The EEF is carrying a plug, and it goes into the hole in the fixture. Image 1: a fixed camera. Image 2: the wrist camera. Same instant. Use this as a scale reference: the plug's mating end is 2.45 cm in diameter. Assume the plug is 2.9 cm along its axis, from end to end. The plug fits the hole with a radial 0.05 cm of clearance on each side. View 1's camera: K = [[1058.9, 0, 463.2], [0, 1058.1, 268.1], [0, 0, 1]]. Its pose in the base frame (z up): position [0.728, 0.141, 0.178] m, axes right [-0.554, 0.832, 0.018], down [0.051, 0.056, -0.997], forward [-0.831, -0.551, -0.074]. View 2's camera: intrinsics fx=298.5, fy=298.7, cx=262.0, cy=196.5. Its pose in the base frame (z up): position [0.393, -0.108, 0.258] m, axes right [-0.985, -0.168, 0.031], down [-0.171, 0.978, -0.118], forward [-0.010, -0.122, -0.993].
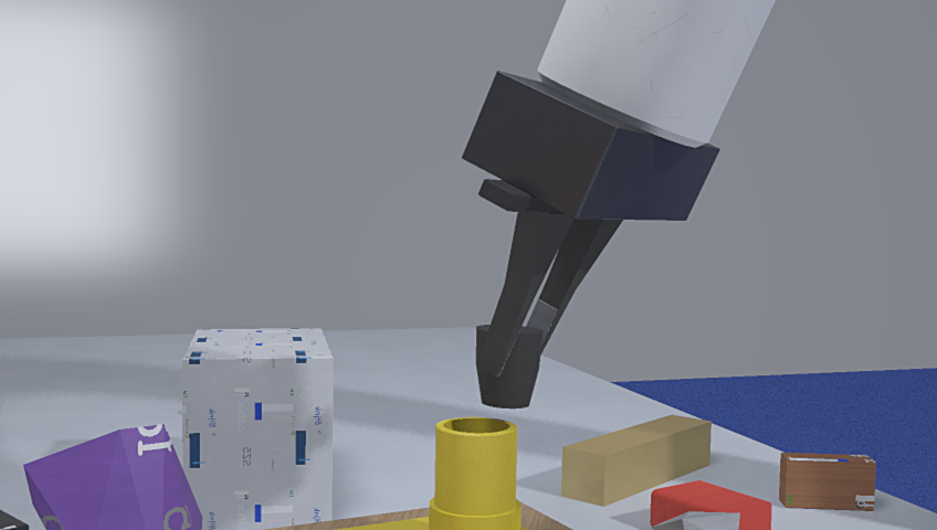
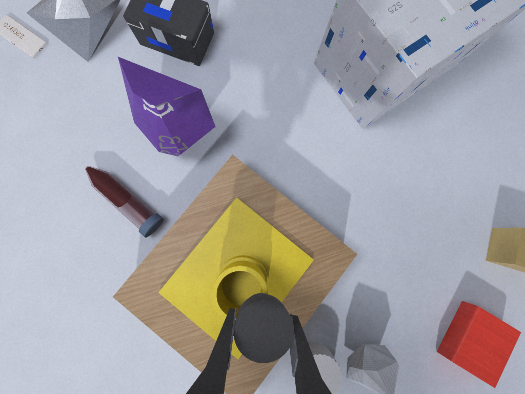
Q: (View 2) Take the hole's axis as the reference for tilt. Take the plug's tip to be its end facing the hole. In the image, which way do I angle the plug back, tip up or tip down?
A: Tip down
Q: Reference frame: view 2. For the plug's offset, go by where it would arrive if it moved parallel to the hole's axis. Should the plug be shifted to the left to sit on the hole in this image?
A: Yes
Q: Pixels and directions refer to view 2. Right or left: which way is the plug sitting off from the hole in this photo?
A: right
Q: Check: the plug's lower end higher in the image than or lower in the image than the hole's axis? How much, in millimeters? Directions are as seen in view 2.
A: lower, 7 mm
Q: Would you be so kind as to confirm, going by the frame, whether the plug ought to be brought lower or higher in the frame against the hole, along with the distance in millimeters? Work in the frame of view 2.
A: Higher, 7 mm
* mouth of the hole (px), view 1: [476, 425]
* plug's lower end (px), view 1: [505, 403]
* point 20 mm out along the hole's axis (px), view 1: [477, 373]
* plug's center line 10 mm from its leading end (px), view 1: [506, 378]
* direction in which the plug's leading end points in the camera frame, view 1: [-0.05, 1.00, 0.07]
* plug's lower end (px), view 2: [261, 311]
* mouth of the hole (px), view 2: [239, 294]
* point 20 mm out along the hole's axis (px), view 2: [237, 303]
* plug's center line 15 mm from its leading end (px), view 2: [262, 320]
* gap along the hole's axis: 7 mm
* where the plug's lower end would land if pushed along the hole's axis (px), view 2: [260, 307]
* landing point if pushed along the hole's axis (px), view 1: [505, 421]
